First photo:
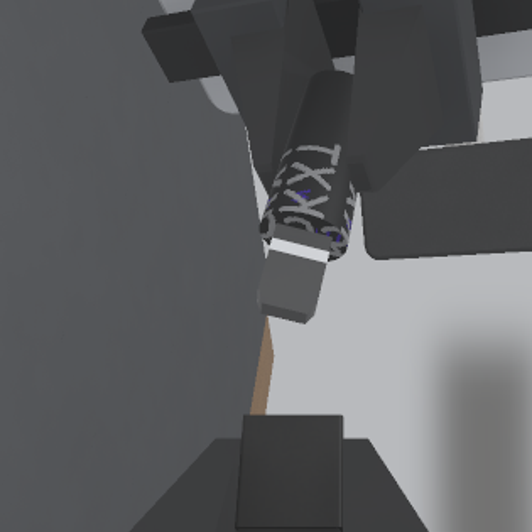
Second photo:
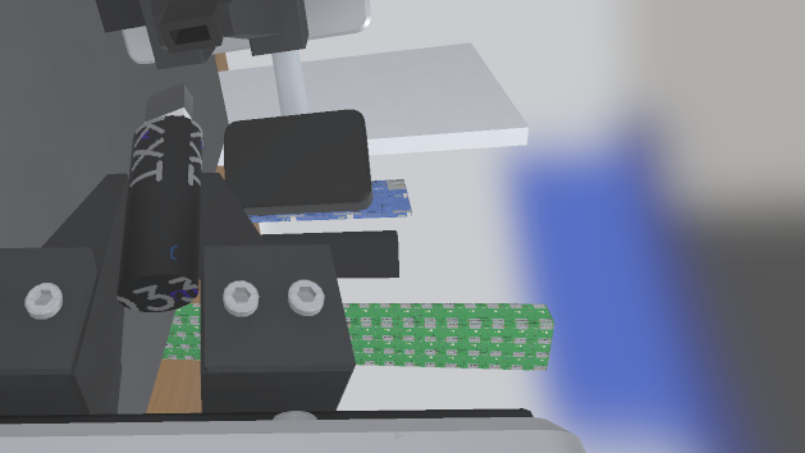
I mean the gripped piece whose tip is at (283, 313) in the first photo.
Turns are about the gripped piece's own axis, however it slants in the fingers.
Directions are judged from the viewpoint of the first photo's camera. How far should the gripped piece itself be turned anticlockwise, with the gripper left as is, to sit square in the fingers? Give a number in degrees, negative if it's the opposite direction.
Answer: 26

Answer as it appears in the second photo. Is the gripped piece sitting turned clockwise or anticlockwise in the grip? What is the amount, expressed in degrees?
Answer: anticlockwise, 26 degrees
